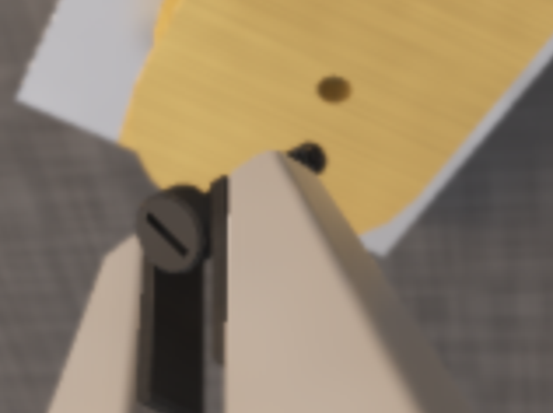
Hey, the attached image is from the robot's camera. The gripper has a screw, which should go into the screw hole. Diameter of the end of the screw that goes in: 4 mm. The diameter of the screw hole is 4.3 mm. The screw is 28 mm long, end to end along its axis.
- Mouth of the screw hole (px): (333, 89)
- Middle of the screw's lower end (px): (312, 158)
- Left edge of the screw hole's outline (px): (316, 88)
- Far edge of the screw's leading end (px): (307, 174)
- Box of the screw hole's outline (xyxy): [316, 76, 351, 103]
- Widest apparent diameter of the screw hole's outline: 36 px
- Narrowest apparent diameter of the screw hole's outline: 27 px
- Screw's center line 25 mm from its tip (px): (185, 224)
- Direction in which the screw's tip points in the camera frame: [0.57, -0.15, 0.80]
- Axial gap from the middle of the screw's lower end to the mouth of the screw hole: 14.8 mm
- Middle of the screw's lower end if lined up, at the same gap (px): (328, 173)
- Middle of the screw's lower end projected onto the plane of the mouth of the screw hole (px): (319, 75)
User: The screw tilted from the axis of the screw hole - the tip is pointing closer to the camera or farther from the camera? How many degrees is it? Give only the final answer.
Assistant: Farther, 23.8°
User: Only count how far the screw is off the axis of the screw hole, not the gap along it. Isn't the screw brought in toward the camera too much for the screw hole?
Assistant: Yes
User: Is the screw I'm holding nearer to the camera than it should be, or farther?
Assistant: It's nearer than it should be.
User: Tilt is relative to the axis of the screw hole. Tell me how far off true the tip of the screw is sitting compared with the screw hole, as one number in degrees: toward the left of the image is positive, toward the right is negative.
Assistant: -26.0°
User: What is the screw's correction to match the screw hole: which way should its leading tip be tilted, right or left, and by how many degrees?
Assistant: Left, 26.0 degrees
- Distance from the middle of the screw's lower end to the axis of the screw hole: 2.7 mm
